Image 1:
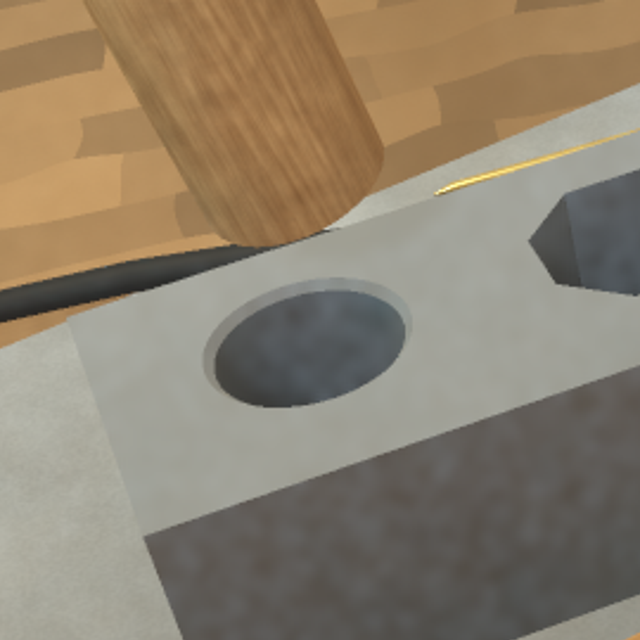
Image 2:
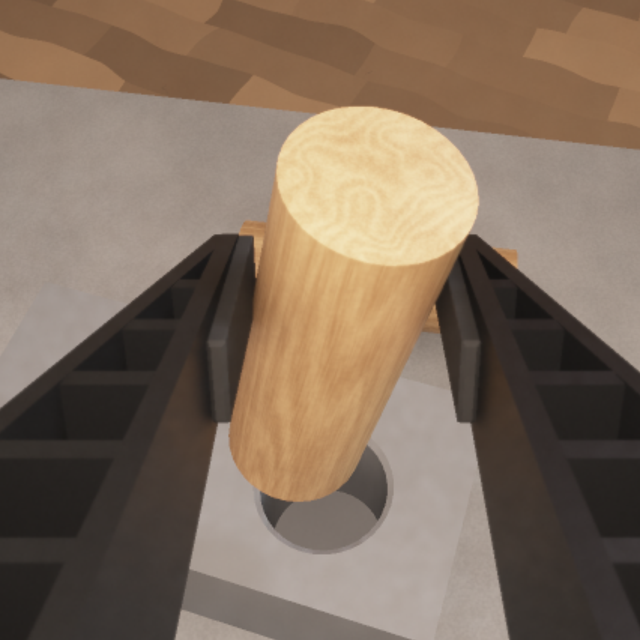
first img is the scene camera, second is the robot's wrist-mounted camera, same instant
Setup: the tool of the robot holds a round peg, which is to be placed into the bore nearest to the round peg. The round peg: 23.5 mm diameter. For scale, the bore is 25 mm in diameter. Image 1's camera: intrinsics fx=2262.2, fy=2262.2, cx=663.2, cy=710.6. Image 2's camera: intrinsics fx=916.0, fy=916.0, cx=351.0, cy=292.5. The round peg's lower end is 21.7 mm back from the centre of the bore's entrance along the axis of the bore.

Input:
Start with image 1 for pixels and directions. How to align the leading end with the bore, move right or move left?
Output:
Left
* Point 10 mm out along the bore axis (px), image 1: (288, 275)
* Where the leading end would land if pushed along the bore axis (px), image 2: (301, 485)
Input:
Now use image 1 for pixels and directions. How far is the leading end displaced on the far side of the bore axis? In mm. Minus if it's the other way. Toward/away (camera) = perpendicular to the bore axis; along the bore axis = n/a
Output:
+1.7
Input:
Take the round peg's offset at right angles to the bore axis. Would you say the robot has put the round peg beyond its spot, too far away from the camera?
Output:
Yes
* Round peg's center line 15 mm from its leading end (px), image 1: (242, 81)
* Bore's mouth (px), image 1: (307, 340)
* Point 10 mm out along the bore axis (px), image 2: (322, 464)
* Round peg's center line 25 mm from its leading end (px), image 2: (318, 369)
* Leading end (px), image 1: (293, 179)
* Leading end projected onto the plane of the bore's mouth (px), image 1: (335, 325)
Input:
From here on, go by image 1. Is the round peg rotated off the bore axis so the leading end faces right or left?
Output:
Right
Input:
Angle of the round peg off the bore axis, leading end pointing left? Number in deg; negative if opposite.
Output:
-10
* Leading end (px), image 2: (295, 437)
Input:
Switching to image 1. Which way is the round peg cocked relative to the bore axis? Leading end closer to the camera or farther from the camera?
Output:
Farther
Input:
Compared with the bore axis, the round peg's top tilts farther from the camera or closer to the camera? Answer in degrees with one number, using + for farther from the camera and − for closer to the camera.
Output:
-4
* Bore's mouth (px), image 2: (323, 485)
